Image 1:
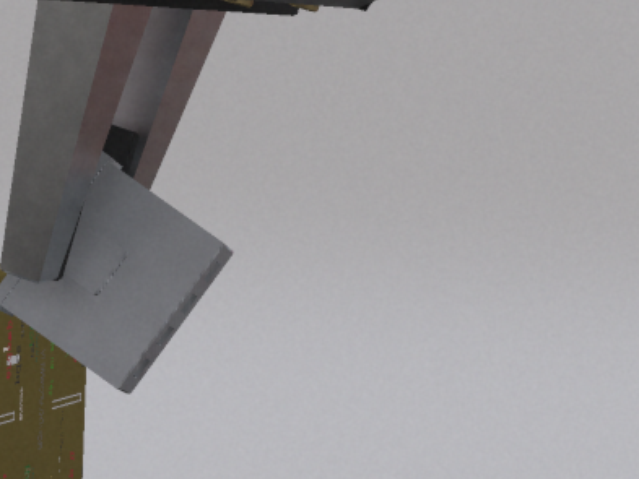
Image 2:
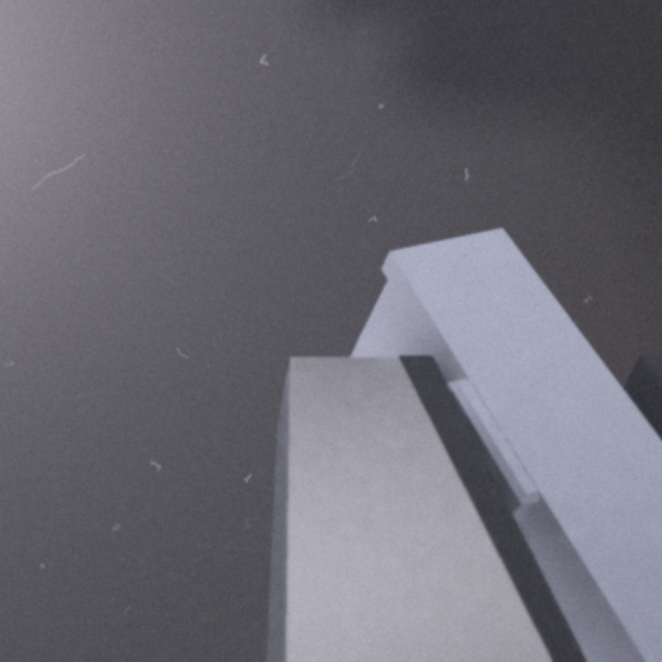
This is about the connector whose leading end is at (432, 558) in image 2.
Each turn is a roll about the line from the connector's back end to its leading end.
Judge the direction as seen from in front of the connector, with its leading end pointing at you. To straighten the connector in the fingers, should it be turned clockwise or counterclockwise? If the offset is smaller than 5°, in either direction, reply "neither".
Counterclockwise
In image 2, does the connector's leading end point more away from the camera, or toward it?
Away
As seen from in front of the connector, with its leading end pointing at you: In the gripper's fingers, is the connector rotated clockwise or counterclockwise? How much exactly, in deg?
Clockwise, 14.8°
